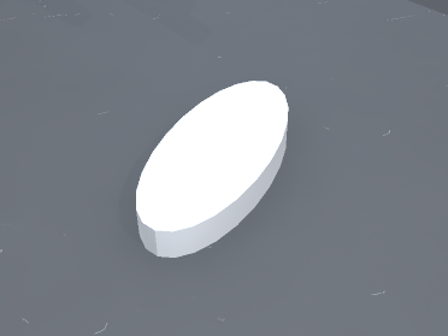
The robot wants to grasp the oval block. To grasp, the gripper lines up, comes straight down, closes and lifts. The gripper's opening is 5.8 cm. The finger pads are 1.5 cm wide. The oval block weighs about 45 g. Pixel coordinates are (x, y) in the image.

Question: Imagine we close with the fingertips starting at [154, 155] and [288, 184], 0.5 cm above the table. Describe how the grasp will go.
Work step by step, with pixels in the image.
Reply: Way in: clear.
The fingers overlap it by 0.8 cm from their tips.
Width at the pads: 4.5 cm
Once gripped, the pads press on it head-on.
Weight: about 45 g
Center of mass: [217, 159], 0.4 cm horizontally from the middle of where it's gripped
The pads can hold that.
Answer: It's held firmly, and lifts cleanly.
